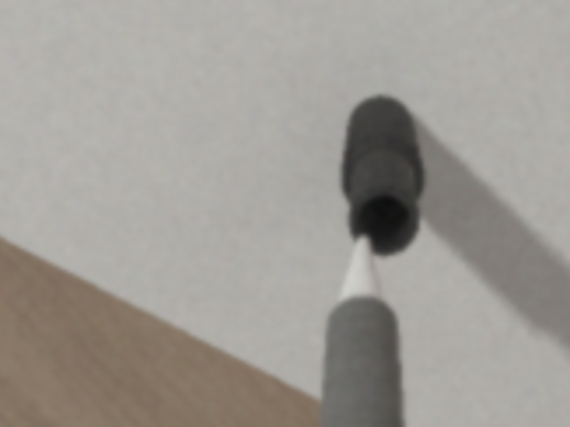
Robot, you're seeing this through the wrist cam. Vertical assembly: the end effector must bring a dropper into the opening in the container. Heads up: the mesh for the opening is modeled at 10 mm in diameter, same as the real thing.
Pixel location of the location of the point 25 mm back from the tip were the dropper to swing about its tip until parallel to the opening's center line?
[362, 276]
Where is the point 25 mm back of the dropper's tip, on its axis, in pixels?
[362, 291]
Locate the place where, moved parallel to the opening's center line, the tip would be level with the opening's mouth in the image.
[363, 235]
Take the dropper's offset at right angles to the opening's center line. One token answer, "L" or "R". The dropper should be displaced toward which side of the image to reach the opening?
R
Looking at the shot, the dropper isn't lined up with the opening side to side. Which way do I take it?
Right
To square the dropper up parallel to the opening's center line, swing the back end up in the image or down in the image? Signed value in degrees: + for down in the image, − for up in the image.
-6
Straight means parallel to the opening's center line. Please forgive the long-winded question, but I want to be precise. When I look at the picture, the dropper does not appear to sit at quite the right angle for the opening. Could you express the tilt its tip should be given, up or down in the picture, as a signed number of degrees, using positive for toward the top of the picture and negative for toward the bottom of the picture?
-6°
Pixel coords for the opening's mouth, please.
[384, 221]
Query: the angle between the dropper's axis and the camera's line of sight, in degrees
19 deg
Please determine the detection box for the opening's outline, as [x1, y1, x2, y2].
[357, 194, 410, 247]
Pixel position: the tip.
[363, 241]
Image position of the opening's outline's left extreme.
[357, 221]
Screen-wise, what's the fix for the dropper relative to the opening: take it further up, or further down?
Take it further up on the screen.
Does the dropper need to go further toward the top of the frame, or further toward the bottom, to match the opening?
Further toward the top
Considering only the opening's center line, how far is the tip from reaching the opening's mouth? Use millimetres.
Unclear from nearly end-on: roughly 0 to 21 mm. A look from the side would settle it.
